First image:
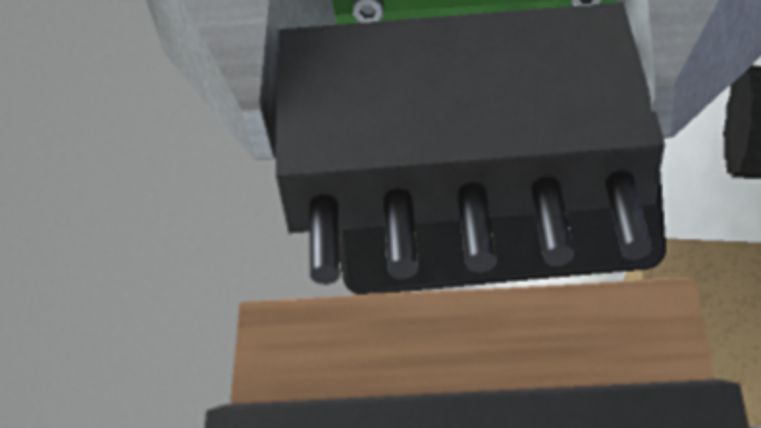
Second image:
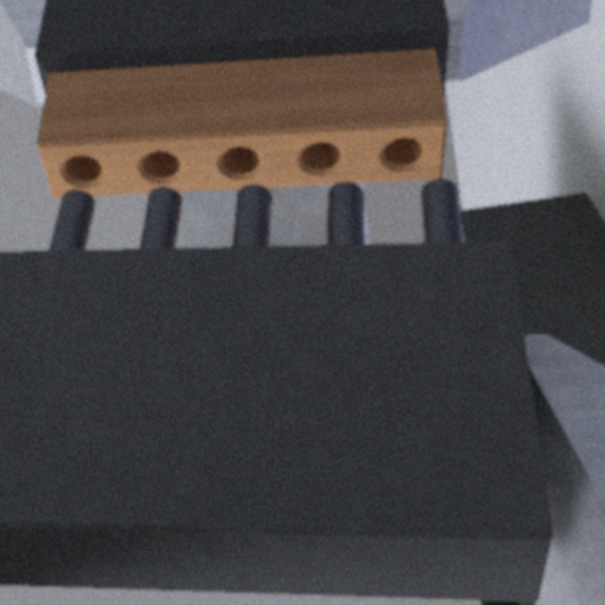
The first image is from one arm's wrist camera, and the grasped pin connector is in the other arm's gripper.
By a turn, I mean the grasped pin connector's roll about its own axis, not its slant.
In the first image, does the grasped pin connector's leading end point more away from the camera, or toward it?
Toward
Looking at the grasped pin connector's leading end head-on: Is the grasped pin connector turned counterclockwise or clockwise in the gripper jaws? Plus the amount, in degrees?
4° clockwise
